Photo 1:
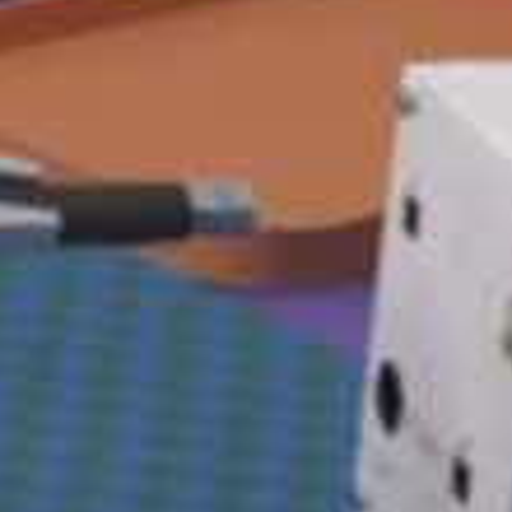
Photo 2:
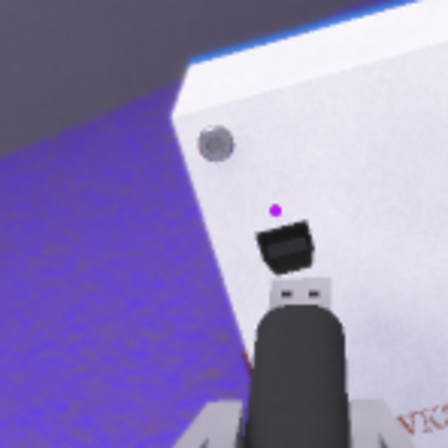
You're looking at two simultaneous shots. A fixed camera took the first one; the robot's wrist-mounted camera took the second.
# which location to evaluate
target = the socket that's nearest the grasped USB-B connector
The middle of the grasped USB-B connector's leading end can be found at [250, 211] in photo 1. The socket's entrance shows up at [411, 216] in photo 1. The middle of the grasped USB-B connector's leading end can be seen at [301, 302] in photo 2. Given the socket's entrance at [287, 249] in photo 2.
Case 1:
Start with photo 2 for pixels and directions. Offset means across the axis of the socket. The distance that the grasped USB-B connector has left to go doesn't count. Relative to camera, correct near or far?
Far
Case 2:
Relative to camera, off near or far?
Near
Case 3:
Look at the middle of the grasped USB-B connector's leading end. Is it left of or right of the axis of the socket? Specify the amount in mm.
right, 2.0 mm
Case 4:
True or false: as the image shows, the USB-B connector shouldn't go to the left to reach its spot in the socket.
False
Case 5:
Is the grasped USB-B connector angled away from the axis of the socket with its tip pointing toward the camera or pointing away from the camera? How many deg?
toward, 1°
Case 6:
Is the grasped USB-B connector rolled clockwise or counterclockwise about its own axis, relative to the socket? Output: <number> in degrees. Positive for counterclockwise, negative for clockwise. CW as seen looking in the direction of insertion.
-15
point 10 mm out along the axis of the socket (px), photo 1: [357, 217]
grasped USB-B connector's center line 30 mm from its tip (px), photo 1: [86, 215]
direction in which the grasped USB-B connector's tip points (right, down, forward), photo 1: [1.00, -0.02, 0.05]
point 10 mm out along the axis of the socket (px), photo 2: [287, 271]
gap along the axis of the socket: 31.1 mm
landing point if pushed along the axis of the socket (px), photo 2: [299, 228]
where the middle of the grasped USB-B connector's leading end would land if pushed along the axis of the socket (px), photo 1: [418, 207]
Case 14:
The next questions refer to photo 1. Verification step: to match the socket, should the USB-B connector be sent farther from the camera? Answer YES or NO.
YES
